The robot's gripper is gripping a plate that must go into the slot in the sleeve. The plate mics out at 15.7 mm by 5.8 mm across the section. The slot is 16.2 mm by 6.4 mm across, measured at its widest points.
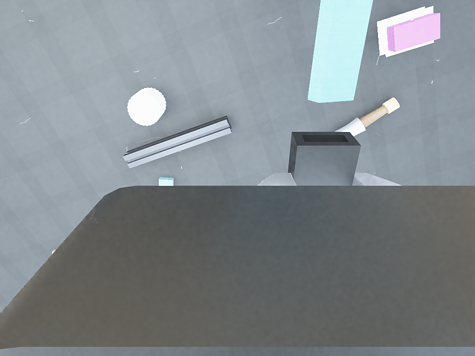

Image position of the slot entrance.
(324,138)
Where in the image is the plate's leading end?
(330,100)
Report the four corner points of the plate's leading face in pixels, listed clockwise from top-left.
(307,99), (340,97), (353,100), (319,103)
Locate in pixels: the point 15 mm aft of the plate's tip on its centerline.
(338,53)
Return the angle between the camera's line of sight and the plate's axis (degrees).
81°
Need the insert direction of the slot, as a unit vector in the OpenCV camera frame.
[0.00, 0.86, 0.51]
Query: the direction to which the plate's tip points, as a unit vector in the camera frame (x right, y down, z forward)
[-0.04, 0.91, 0.42]
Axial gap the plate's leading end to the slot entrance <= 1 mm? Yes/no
No
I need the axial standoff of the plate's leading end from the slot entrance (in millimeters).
15.1 mm
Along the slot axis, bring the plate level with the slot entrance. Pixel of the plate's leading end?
(324,140)
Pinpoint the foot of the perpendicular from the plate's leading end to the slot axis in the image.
(331,98)
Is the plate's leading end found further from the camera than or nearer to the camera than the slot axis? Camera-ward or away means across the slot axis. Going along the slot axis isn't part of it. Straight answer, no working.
Nearer
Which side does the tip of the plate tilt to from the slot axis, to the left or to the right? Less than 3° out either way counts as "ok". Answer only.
ok
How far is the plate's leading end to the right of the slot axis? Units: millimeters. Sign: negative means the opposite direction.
0.0
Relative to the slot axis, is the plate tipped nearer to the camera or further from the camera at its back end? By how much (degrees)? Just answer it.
Further, 6°
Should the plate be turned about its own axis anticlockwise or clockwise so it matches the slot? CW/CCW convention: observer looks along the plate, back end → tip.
Clockwise
